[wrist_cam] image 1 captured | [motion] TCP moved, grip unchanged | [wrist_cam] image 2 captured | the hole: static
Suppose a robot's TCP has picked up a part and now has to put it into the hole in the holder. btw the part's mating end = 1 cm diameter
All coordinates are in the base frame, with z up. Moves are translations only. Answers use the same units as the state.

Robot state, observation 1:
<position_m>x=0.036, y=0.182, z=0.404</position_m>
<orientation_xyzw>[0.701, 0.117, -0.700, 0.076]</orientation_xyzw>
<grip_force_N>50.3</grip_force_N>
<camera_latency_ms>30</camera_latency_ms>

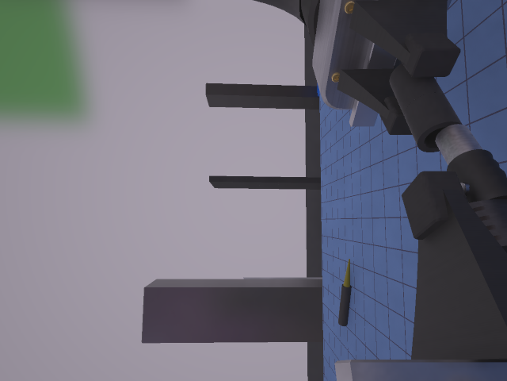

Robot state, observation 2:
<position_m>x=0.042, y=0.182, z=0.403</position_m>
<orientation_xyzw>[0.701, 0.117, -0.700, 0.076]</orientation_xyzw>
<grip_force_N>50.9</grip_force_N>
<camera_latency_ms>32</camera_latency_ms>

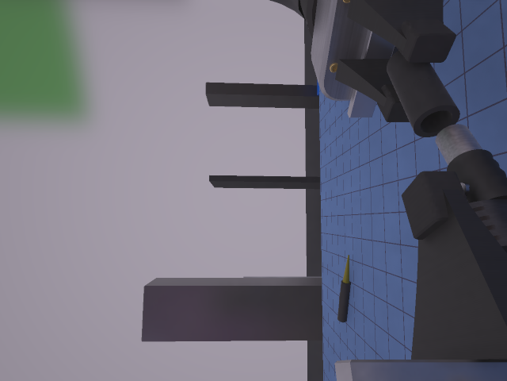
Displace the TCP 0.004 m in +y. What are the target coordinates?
x=0.042, y=0.186, z=0.403
